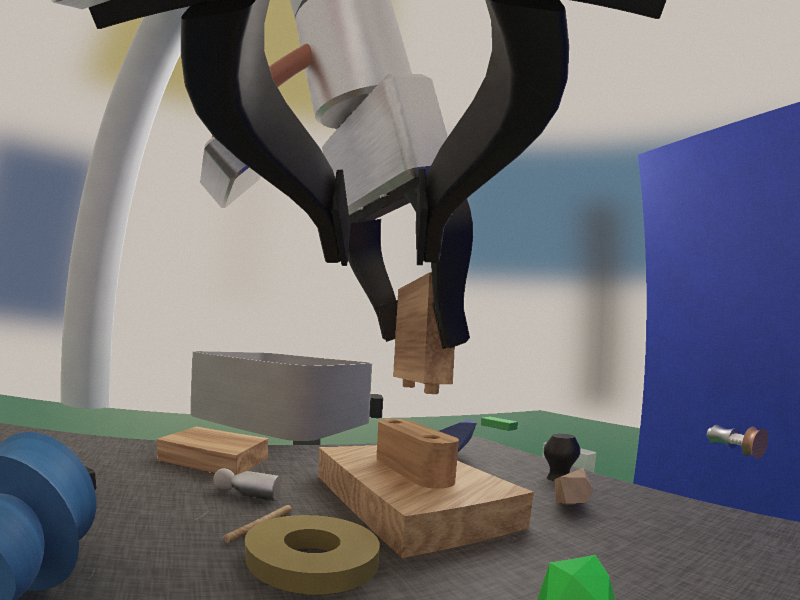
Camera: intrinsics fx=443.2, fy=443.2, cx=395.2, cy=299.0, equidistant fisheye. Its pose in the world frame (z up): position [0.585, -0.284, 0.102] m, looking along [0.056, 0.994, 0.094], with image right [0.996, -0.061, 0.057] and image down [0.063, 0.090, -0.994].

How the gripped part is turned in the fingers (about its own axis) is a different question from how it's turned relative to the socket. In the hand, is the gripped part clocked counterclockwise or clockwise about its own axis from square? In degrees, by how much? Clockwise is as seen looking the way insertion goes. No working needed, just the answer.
Clockwise, 13°
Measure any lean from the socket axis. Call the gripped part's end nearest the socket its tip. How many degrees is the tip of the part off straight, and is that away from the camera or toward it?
2°, toward the camera
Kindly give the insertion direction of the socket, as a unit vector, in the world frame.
[0.00, 0.00, -1.00]
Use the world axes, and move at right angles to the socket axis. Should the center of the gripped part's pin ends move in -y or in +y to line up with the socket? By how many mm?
Hard to tell from this view: somewhere between 1.0 mm -y and 11.0 mm +y. A closer look or another angle would help.
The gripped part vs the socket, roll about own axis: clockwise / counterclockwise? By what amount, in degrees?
Clockwise, 12°
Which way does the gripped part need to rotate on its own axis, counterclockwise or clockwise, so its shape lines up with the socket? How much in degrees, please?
Counterclockwise, 12°
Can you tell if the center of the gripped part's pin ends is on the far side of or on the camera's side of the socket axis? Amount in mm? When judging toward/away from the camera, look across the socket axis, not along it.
Unclear from this view: somewhere between 4.0 mm to the camera's side and 10.0 mm to the far side. A closer look or another angle would help.
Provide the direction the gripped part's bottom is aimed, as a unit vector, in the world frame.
[0.00, -0.04, -1.00]
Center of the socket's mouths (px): [411, 428]
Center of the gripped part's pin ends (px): [419, 390]
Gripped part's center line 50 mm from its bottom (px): [423, 308]
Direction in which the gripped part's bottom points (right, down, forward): [-0.06, 0.99, -0.13]
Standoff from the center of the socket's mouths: 24.5 mm
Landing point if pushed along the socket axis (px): [416, 429]
